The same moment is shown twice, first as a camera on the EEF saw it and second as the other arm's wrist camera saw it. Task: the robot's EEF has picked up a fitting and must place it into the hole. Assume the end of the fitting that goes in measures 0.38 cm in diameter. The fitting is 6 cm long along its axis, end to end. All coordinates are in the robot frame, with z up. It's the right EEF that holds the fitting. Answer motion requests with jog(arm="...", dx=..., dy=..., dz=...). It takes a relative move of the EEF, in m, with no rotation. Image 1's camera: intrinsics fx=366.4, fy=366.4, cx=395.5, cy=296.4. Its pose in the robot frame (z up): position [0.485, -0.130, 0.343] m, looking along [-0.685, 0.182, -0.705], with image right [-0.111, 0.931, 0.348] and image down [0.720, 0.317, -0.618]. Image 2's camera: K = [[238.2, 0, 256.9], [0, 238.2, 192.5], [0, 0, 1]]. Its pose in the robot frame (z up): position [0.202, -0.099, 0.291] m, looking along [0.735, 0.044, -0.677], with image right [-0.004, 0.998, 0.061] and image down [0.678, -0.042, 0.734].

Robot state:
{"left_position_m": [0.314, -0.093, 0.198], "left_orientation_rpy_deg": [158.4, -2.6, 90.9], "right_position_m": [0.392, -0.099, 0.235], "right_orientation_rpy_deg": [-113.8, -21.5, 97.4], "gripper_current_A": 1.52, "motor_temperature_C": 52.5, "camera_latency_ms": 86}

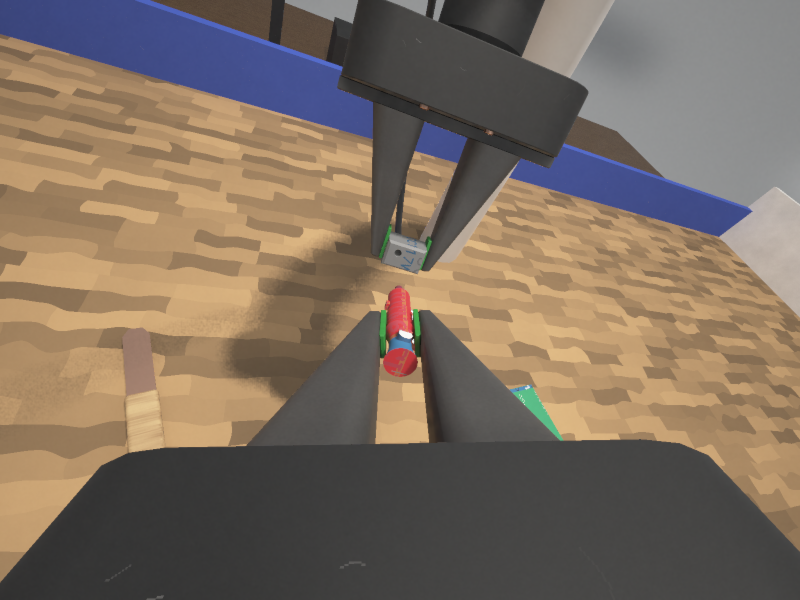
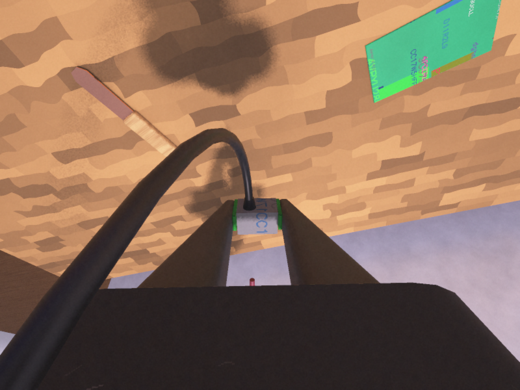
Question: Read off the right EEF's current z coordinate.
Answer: 0.235 m
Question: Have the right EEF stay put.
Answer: jog(arm="right", dx=0.000, dy=0.000, dz=0.000)
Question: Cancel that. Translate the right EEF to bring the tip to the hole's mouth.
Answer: jog(arm="right", dx=-0.041, dy=0.000, dz=-0.014)
